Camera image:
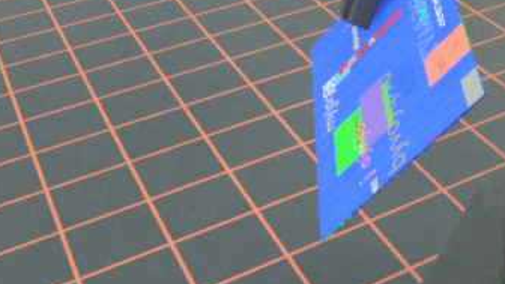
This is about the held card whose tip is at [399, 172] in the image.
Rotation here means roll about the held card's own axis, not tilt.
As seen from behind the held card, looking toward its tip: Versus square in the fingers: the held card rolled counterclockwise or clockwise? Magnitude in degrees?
counterclockwise, 17°
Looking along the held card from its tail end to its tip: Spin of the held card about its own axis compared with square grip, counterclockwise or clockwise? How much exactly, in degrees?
counterclockwise, 17°
